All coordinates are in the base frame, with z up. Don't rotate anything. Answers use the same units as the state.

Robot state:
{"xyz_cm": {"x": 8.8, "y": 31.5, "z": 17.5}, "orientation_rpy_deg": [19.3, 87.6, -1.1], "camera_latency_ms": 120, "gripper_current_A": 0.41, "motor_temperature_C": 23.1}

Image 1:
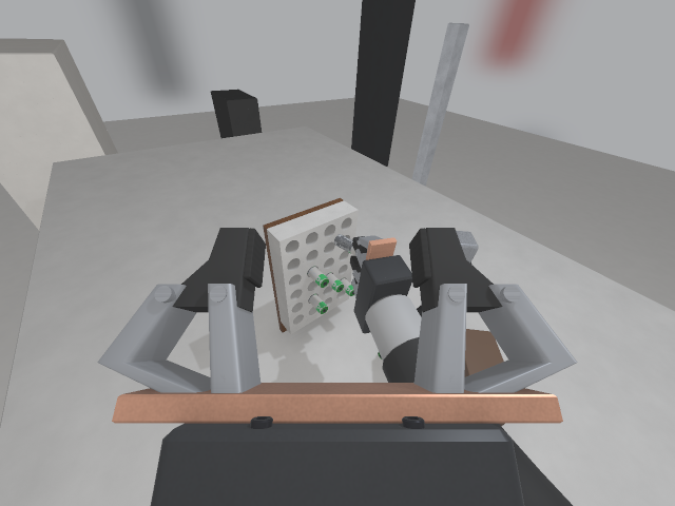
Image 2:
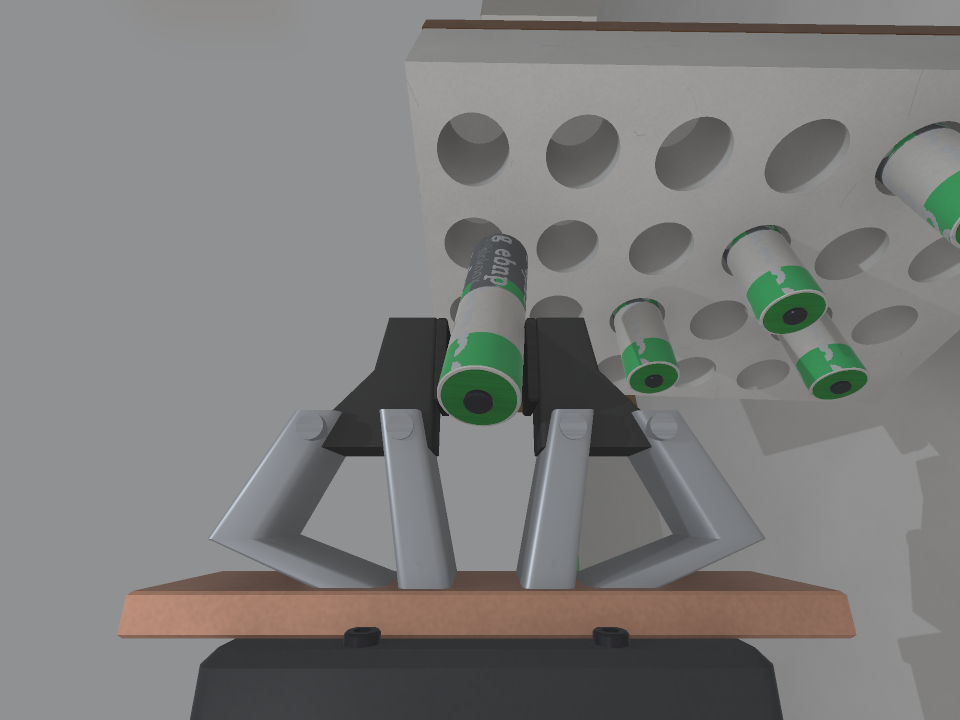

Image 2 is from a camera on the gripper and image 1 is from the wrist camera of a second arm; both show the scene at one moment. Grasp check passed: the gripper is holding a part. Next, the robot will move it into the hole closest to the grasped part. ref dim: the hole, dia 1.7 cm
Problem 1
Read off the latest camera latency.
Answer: 120 ms

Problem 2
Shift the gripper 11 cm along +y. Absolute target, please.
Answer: {"x": 8.8, "y": 42.5, "z": 17.5}
